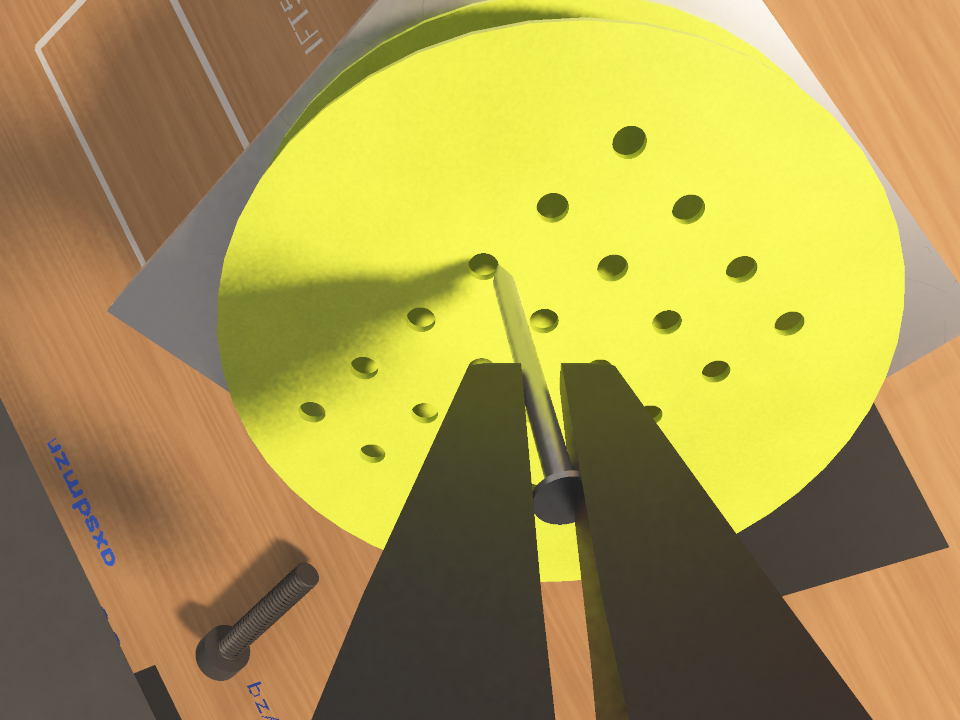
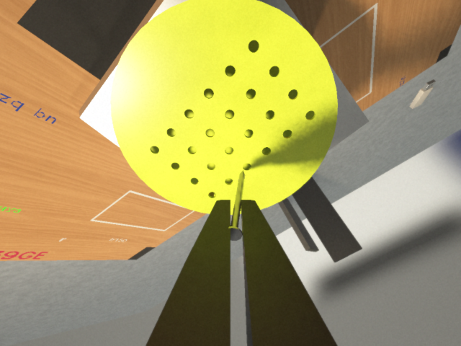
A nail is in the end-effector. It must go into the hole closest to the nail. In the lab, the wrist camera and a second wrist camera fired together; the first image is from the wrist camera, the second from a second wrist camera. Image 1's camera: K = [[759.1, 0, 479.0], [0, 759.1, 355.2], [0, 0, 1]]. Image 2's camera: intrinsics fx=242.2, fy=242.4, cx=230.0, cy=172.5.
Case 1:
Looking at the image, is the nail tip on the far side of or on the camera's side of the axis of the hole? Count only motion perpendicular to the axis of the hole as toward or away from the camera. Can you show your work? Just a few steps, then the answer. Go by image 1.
Image 1: tip at (498, 265), hole at (483, 266)
Image 2: tip at (242, 170), hole at (246, 166)
Let g be the gap along the axis, d the offset away from image 1's camera, and s the offset to the right in image 1
s ≈ 2.9 mm
In image 1 it looks -0.2 mm out along the axis: 0.5 g + 0.87 d - 0.02 s = -0.2
In image 2 it looks 2.2 mm out along the axis: 0.51 g - 0.85 d - 0.09 s = 2.2
Solving: g = 2.3 mm, d = -1.5 mm
=> Camera's side
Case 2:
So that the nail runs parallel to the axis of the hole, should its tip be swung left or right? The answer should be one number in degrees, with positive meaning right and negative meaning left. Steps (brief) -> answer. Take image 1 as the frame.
Tip at (498, 265)
50 mm back along its center line: (552, 452)
If it were straight, that would be at (506, 453)
The difference has a component of 45.9 px right
At about 7.52 px/mm, that's 45.9 / 7.52 = 6.1 mm
Its rear end leans asin(6.1 / 50) = 7° that way, so its tip points left
=> 7
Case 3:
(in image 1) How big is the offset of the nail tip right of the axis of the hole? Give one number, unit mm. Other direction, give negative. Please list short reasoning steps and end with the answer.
Tip at (498, 265), hole at (483, 266)
Gap along the axis ≈ 2.3 mm
Pushed straight in, it lands at (498, 259)
Its miss has a component of 15.3 px right
Scale that way ≈ 5.3 px/mm
Offset = 15.3 / 5.3 = 2.9 mm
=> 2.9
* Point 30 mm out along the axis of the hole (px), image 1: (484, 362)
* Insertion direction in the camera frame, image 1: [0.00, -0.59, 0.80]
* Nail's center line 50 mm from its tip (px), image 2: (235, 221)
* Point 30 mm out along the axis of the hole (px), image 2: (249, 193)
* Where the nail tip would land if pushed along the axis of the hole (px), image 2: (242, 168)
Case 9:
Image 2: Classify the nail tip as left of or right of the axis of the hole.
Left
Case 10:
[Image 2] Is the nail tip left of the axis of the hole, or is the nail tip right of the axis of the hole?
Left
